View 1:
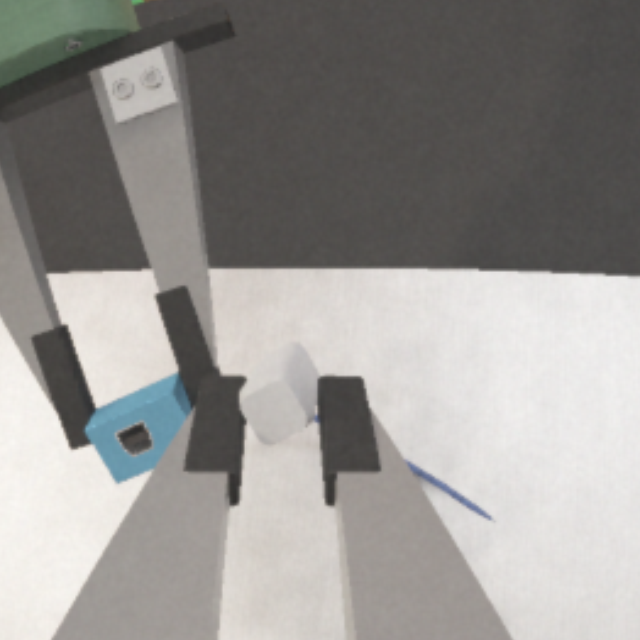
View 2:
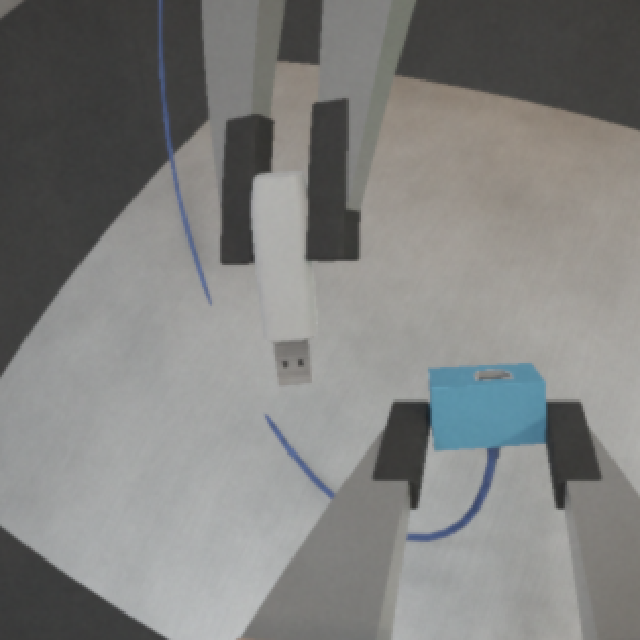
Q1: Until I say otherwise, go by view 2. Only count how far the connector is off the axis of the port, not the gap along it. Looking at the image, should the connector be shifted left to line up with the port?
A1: No

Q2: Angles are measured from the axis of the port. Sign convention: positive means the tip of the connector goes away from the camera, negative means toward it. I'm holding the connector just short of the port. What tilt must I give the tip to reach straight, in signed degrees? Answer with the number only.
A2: -10

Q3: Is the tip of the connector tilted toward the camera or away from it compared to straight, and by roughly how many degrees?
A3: Away from the camera, 10°

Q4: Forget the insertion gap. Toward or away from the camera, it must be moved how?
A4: Away from the camera
